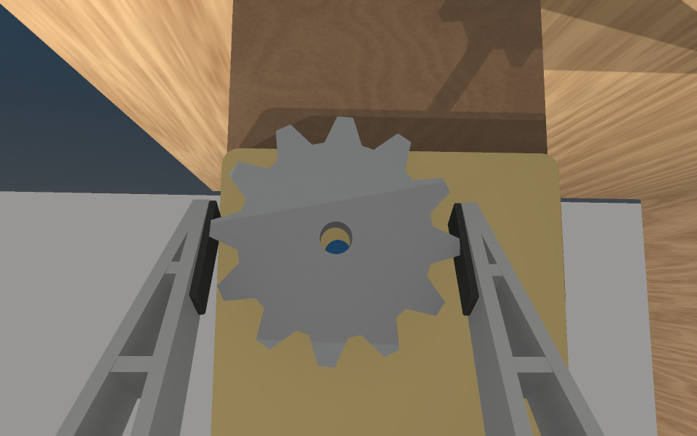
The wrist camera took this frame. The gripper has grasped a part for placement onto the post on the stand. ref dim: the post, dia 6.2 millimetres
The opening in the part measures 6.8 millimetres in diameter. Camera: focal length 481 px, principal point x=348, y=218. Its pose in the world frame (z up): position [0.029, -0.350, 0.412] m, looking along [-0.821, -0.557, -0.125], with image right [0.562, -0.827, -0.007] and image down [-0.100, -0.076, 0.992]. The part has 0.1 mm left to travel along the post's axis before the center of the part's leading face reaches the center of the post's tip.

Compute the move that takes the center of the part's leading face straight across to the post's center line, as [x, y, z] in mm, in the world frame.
[0.4, -0.6, 2.4]
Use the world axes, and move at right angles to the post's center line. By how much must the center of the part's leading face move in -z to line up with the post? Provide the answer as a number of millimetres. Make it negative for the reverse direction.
-2
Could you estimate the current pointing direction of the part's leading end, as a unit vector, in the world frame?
[-0.85, -0.53, 0.00]
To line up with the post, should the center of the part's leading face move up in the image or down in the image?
Down
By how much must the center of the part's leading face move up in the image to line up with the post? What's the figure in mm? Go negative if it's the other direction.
-2
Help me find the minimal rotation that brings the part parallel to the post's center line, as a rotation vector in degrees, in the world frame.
[0, 0, 0]
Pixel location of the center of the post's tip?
x=338, y=252
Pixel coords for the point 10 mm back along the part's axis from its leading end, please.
x=335, y=238
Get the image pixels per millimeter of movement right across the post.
4.3
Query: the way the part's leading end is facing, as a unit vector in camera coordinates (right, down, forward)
[-0.04, 0.13, 0.99]
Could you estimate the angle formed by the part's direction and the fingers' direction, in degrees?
59.4 deg
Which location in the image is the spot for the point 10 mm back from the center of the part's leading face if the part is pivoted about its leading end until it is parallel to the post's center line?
x=335, y=238
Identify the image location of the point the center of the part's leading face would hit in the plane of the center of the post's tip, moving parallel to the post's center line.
x=335, y=242
